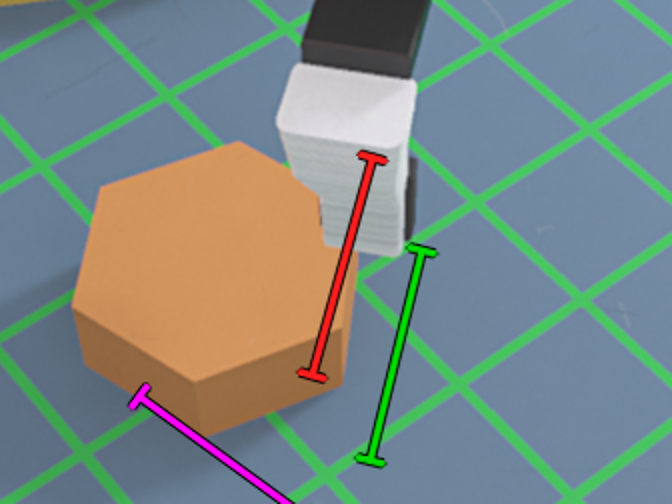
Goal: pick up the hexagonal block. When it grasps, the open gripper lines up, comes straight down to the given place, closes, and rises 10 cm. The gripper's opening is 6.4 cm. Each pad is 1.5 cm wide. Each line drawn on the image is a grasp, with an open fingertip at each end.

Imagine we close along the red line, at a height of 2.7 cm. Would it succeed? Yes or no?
No
